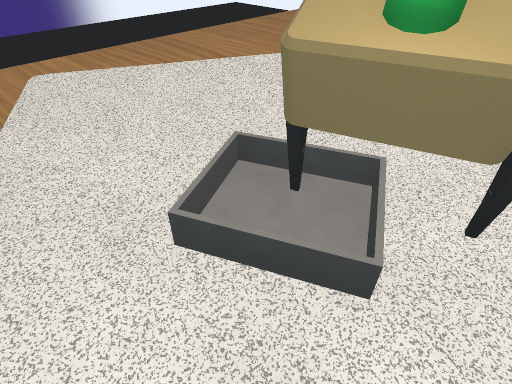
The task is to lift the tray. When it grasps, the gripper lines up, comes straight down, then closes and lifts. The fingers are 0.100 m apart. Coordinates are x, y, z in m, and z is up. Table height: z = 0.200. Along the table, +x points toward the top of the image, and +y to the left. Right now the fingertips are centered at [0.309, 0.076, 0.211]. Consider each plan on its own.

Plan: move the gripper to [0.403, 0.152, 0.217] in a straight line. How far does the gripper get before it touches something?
About 0.055 m

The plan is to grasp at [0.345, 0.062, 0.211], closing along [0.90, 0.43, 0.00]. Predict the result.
It slips out as the fingers close.

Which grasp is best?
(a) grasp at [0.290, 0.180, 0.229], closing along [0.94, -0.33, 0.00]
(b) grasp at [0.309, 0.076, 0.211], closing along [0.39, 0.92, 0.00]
(b)
